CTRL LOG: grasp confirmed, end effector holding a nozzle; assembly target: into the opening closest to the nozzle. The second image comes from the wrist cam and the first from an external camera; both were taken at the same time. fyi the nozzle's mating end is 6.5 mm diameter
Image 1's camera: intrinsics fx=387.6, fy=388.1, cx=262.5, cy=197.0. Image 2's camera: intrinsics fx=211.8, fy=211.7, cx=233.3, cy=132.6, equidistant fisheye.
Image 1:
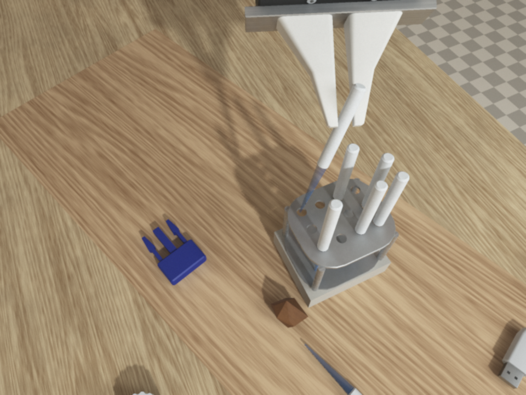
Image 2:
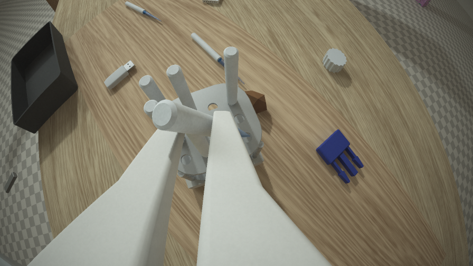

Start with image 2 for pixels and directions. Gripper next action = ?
Swing the nozzle's upper end 12.5° to the right and 16.7° away from the viewer, pivoting on its bottom. Shift the nozzle 1.3 mm to the left and 0.8 mm toward the viewer. Then slide it straight in.
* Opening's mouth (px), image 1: (301, 211)
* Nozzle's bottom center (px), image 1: (299, 211)
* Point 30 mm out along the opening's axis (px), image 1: (305, 188)
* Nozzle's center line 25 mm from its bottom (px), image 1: (312, 186)
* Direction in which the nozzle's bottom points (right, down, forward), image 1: [-0.26, 0.70, 0.67]
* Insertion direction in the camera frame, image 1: [0.00, 0.52, 0.85]
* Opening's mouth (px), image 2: (247, 137)
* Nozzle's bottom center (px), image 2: (249, 136)
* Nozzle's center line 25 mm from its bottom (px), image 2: (240, 133)
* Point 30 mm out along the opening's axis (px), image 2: (250, 122)
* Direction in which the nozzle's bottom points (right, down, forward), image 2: [0.28, 0.07, 0.96]
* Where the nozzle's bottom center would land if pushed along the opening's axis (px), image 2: (249, 136)
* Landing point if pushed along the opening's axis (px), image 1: (299, 212)
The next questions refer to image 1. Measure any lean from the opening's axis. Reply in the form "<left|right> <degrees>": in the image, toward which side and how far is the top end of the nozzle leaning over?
right 12.0
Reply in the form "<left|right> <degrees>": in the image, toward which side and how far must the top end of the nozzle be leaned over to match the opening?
left 12.0
